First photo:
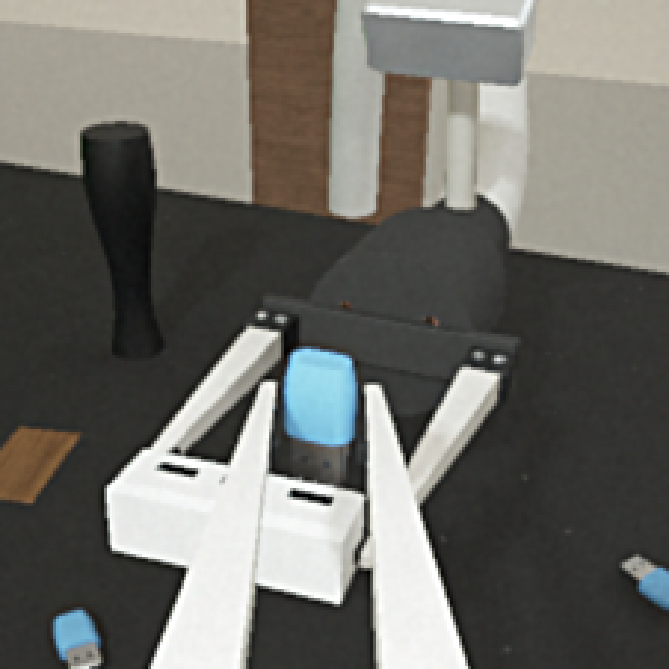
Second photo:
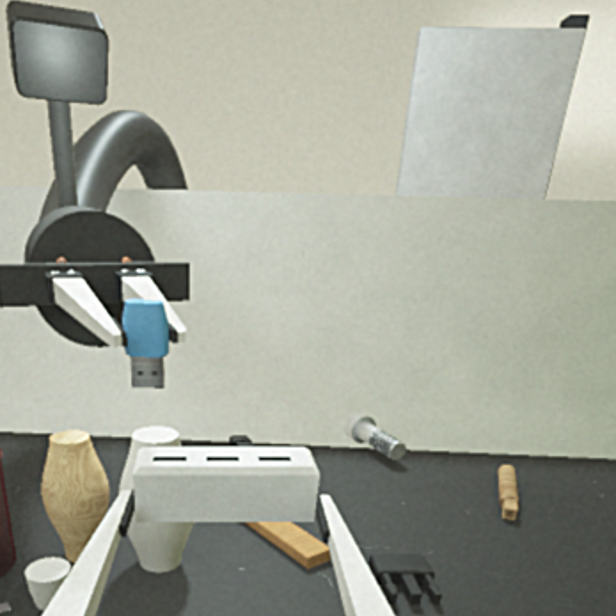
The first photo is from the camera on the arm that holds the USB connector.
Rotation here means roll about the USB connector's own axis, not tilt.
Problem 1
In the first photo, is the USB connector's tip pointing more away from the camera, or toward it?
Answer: away

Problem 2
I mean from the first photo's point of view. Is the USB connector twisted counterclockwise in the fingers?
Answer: no

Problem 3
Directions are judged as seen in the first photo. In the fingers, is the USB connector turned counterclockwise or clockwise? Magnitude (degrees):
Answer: 19° clockwise
